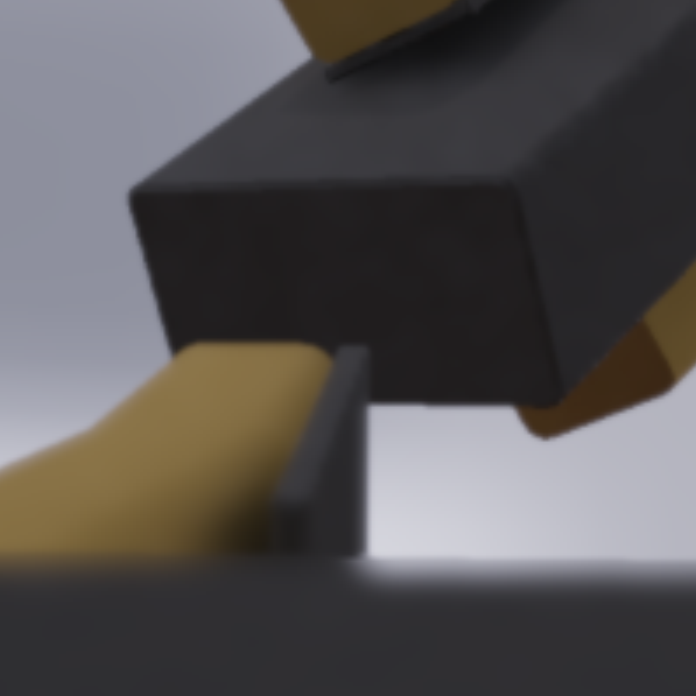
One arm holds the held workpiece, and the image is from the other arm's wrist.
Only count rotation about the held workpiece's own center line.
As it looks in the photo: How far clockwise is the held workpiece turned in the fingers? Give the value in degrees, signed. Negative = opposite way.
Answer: +19
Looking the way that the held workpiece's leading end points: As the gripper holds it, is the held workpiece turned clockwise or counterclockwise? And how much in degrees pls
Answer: counterclockwise, 19°
